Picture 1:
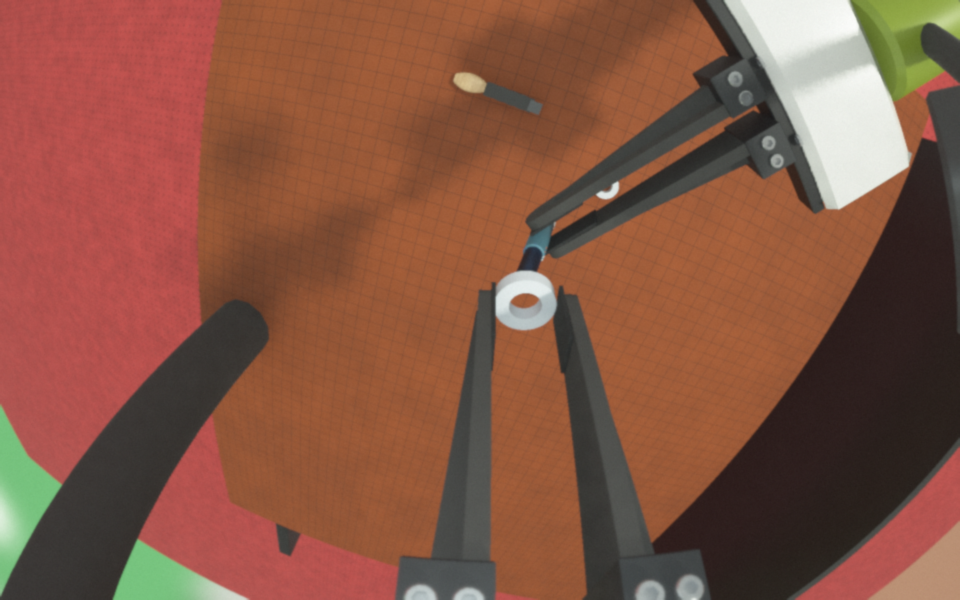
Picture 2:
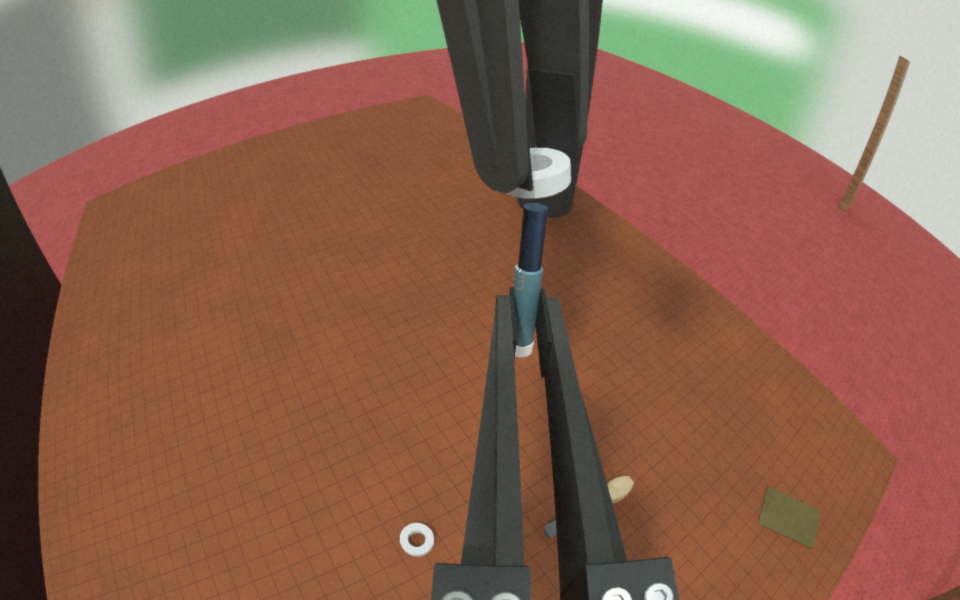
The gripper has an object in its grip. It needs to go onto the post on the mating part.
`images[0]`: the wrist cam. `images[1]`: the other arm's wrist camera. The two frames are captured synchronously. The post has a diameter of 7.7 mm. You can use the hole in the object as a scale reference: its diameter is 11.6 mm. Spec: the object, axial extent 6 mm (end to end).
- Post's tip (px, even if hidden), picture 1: [523, 281]
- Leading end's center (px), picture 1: [524, 295]
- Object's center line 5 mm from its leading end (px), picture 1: [525, 304]
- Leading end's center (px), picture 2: [534, 180]
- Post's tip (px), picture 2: [535, 207]
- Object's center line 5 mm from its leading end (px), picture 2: [533, 165]
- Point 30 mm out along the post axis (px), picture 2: [545, 111]
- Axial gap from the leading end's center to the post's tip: 8.9 mm
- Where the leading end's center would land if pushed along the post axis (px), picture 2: [531, 208]
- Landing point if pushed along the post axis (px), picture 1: [529, 282]
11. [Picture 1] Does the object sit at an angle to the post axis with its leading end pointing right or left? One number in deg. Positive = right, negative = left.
-15
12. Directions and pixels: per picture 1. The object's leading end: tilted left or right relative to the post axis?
Left
